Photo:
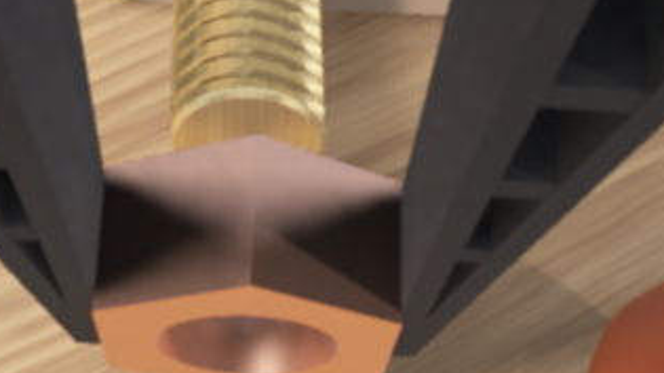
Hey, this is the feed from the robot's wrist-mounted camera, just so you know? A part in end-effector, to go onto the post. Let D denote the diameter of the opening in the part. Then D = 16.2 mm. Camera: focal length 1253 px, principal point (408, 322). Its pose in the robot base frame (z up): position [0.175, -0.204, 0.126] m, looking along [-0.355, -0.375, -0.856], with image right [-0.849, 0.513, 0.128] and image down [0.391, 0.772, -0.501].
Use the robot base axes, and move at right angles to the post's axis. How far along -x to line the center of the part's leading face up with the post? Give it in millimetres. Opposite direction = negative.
-0.4
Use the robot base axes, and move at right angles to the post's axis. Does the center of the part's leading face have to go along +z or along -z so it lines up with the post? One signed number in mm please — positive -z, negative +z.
4.1
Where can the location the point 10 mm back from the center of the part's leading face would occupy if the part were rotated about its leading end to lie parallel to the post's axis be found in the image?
(254, 300)
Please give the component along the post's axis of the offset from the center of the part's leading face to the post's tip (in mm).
10.5
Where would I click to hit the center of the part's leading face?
(254, 208)
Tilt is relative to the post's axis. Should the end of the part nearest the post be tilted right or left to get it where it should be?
left
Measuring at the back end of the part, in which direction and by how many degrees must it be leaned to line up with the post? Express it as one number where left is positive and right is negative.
-2°
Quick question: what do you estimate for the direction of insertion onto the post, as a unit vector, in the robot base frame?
[-0.46, -0.89, 0.00]
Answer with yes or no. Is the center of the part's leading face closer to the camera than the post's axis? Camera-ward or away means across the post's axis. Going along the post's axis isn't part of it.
yes
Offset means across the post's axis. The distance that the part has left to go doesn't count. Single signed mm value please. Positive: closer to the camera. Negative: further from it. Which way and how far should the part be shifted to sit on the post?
-4.1
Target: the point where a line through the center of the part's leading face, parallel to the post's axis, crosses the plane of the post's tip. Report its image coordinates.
(253, 119)
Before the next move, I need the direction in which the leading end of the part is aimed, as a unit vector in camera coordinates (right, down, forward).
[0.00, -0.94, 0.34]
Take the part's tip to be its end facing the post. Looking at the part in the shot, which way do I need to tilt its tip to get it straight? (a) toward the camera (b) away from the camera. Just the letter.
b
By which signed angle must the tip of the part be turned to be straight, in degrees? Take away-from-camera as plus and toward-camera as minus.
+10°
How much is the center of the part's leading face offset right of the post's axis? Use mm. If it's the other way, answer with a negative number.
0.5
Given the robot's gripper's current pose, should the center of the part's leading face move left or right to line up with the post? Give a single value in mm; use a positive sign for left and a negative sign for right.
0.5
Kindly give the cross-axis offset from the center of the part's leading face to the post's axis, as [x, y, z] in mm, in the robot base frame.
[0.4, -0.2, -4.1]
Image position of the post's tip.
(248, 145)
